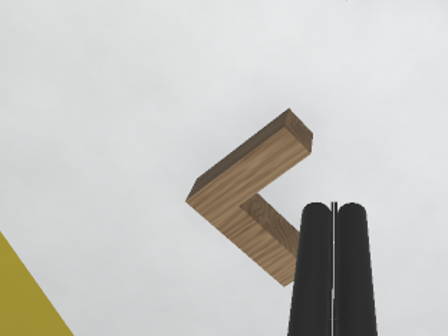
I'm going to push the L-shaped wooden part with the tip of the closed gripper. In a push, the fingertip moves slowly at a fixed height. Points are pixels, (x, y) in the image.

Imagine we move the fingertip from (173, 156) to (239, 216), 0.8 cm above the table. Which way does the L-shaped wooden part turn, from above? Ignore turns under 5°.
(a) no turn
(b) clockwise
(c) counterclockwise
c
